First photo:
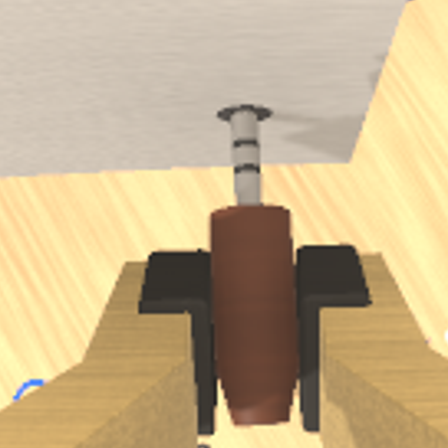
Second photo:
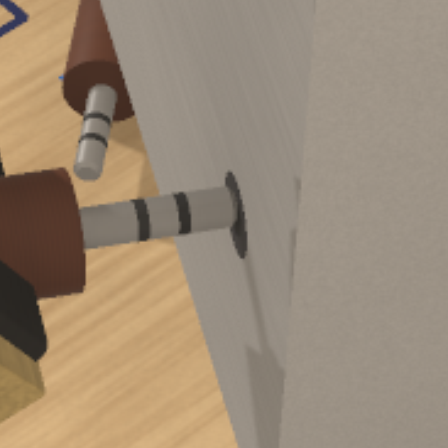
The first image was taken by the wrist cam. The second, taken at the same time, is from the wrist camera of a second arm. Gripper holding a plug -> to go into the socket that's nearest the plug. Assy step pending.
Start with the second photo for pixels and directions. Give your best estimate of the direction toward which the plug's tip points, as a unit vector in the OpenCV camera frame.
[0.98, -0.17, 0.14]
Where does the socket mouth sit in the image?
[236, 215]
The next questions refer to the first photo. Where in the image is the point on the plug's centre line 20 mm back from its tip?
[252, 260]
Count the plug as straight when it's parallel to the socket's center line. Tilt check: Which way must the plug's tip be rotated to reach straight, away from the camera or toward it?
The tip must be rotated 3° toward the camera.
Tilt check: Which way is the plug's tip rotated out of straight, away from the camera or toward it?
The tip is rotated 3° away from the camera.
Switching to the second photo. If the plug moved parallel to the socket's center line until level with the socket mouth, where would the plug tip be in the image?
[236, 205]
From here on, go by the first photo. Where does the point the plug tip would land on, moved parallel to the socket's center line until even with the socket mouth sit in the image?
[243, 111]
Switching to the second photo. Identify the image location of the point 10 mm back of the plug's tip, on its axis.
[118, 223]
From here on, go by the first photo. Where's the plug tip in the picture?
[243, 113]
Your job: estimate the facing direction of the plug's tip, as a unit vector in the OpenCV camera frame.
[-0.05, -0.98, 0.18]
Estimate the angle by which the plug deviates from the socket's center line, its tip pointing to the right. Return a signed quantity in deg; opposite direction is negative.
-1
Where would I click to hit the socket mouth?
[244, 114]
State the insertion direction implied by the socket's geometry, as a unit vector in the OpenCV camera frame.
[-0.03, -0.99, 0.13]
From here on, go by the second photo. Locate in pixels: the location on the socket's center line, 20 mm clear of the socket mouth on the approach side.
[4, 255]
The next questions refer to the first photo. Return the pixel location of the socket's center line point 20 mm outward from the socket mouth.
[249, 262]
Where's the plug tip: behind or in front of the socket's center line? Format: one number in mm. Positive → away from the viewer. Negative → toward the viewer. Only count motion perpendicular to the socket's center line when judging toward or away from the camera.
-1.1
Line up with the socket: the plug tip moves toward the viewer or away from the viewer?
away
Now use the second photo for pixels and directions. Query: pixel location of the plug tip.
[233, 205]
